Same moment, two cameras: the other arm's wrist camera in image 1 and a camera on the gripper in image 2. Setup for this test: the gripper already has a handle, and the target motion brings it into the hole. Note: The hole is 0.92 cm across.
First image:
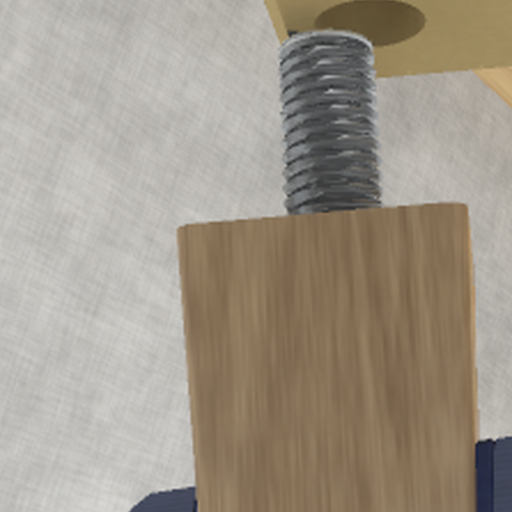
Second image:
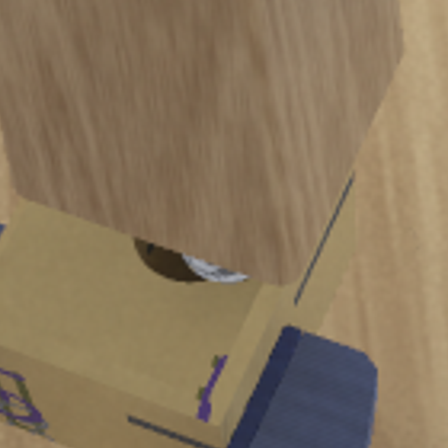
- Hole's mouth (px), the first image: x=369, y=24
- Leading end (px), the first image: x=326, y=47
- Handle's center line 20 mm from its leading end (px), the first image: x=338, y=283
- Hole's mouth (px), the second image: x=192, y=229
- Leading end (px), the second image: x=229, y=238
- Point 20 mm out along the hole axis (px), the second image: x=164, y=86
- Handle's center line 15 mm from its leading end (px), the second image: x=213, y=133
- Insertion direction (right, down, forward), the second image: [0.09, 0.46, 0.89]
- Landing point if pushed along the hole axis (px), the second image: x=231, y=251
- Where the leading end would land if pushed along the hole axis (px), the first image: x=324, y=24
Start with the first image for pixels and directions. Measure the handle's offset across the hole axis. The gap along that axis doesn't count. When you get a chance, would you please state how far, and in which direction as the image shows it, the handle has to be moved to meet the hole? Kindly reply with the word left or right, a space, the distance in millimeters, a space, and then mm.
right 3.7 mm
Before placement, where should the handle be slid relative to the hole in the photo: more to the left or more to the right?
It should be slid more to the right.
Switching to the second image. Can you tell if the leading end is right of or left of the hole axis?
Right
